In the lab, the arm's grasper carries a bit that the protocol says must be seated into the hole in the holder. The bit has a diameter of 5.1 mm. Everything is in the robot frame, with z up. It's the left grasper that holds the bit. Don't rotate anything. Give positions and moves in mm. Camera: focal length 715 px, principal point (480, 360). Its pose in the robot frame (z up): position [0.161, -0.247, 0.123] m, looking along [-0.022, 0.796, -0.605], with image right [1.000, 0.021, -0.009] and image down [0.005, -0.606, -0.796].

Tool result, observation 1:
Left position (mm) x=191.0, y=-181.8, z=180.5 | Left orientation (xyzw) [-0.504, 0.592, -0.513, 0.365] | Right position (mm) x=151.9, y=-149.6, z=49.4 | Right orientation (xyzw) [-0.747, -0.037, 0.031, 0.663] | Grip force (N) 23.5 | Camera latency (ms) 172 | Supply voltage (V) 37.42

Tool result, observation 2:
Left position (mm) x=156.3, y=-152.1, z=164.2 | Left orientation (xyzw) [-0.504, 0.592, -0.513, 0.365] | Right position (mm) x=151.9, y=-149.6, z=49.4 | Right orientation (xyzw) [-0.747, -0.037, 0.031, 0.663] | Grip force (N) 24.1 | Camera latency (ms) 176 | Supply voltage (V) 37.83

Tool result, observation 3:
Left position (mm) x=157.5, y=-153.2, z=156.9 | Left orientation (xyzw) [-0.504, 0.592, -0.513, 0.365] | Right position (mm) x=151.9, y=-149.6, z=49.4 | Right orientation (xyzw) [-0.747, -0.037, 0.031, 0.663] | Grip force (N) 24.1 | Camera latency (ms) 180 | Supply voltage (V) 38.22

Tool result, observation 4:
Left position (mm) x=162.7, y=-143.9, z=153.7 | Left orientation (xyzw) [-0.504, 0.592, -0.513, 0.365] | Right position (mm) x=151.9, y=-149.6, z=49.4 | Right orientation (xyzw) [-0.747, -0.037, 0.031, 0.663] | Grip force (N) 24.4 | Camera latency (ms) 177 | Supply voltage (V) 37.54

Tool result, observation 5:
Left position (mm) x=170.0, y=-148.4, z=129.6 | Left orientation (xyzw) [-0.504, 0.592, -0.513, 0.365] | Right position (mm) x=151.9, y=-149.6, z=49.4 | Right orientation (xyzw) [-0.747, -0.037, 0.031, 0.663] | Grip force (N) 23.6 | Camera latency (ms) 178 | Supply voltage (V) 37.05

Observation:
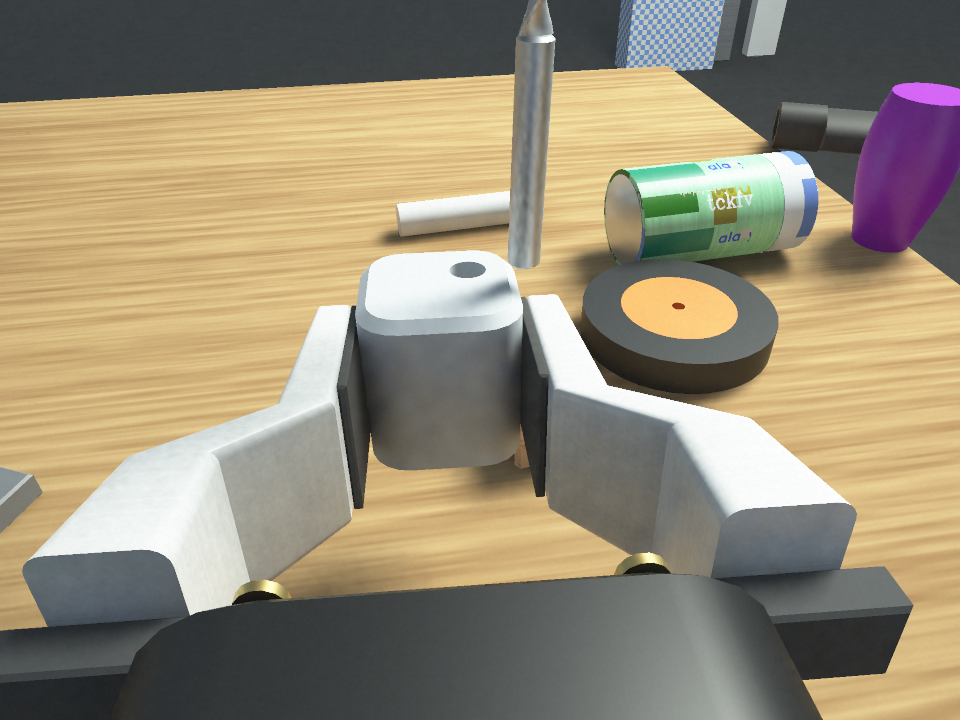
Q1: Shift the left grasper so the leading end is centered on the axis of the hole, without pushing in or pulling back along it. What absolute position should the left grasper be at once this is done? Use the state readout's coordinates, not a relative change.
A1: x=161.0, y=-144.5, z=129.3

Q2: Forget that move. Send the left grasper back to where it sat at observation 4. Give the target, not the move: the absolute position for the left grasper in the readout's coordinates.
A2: x=162.7, y=-143.9, z=153.7
